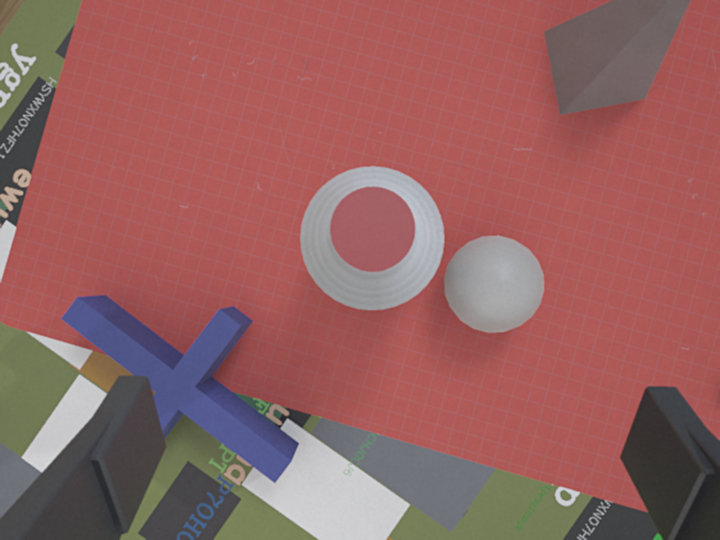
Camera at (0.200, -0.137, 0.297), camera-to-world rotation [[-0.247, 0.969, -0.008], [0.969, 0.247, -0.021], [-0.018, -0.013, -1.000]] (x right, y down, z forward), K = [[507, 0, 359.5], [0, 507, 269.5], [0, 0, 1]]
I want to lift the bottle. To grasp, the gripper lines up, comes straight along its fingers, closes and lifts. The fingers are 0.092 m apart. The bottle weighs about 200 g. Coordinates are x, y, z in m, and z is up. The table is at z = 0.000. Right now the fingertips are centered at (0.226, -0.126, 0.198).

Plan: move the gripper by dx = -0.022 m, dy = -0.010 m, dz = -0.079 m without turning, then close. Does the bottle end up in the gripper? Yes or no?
No

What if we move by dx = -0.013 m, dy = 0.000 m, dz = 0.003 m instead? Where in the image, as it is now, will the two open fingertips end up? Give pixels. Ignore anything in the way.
(169, 350) and (656, 360)

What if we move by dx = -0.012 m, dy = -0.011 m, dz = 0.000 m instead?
(122, 339) and (592, 348)
